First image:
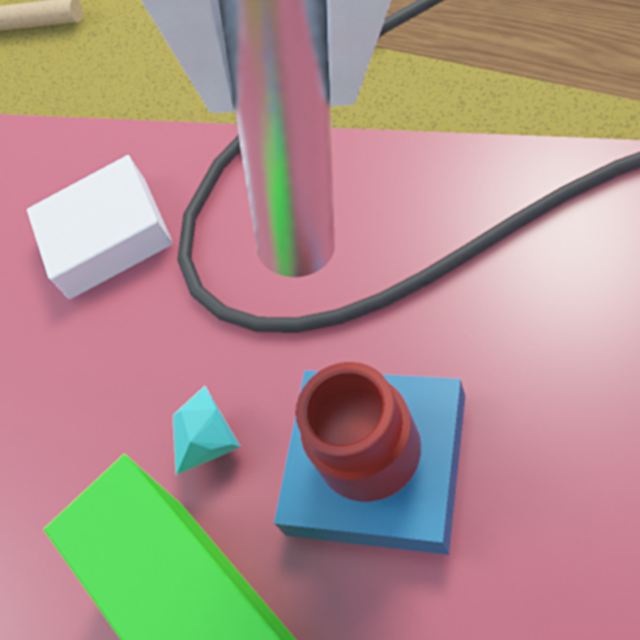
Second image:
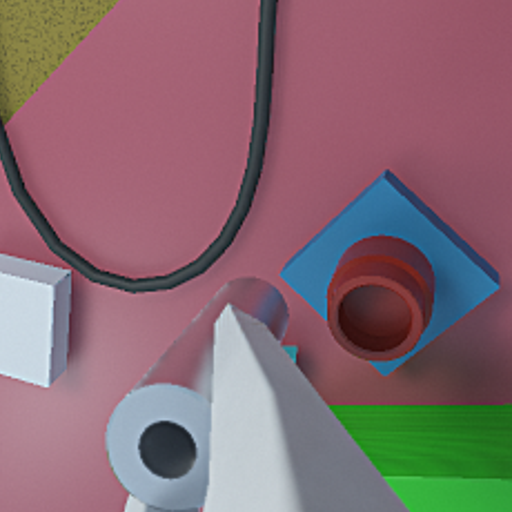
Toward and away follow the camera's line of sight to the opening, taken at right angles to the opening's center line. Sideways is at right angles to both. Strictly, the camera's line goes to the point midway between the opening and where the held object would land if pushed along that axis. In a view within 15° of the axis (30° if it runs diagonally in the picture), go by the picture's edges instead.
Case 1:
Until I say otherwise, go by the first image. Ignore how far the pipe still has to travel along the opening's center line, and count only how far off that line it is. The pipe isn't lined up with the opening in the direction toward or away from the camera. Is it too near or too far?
Too far
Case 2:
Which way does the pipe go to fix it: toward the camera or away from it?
Toward the camera, 29.3 mm.
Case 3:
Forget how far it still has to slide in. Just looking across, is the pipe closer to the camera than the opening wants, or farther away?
farther away
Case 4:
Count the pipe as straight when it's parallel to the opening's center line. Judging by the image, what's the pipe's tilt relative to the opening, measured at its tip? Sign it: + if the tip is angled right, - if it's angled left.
-12°
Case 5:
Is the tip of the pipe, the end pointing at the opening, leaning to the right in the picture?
No
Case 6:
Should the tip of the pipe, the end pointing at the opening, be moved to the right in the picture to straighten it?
Yes
